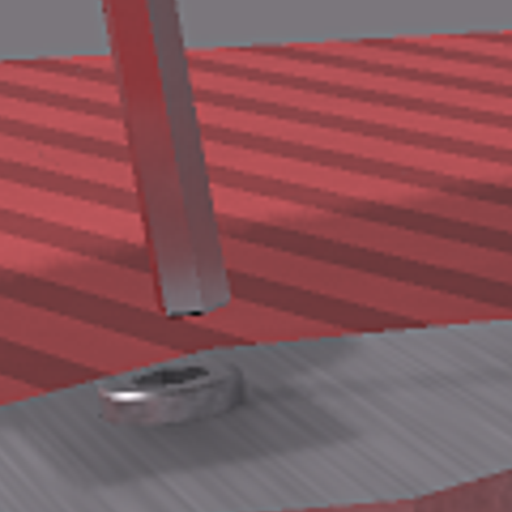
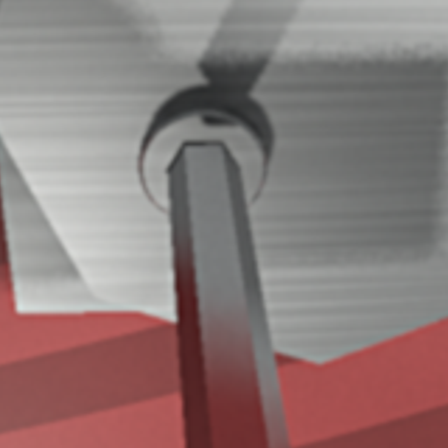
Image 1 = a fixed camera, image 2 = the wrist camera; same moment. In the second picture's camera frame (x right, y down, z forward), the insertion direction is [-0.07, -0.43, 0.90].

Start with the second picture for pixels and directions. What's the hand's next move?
Tilt the grasped hex bit's tail end 2° left and 3° towards the camera, pivoting on its tip. Move the grasped hex bit 3 mm away from the camera. Then slide it straight in.
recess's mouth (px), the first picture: (170, 376)
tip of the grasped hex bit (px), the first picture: (194, 308)
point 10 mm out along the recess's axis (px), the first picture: (154, 262)
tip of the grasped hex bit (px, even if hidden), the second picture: (203, 170)
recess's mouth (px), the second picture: (203, 170)
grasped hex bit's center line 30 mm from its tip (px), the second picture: (231, 399)
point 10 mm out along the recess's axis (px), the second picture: (205, 223)
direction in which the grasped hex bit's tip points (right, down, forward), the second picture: [-0.10, -0.48, 0.87]
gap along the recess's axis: 5 mm
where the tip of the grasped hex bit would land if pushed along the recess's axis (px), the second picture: (202, 143)
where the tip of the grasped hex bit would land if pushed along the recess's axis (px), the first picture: (203, 370)
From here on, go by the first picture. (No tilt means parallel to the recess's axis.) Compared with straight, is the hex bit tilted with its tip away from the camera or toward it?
It's tilted with its tip away from the camera.
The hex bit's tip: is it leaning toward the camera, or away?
away
